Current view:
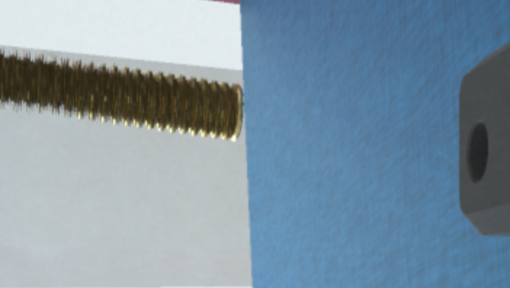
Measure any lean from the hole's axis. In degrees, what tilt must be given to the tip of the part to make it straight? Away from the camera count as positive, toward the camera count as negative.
-4°
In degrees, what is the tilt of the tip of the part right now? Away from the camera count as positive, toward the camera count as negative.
+4°
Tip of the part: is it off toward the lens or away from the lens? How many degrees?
Away from the lens, 4°
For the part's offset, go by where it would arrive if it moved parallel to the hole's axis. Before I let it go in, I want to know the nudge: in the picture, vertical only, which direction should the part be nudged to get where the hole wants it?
Down
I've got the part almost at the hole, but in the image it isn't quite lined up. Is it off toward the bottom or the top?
top
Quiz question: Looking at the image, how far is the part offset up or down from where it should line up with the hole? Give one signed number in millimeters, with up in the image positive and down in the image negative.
+2 mm
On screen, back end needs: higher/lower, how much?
Lower, 3°
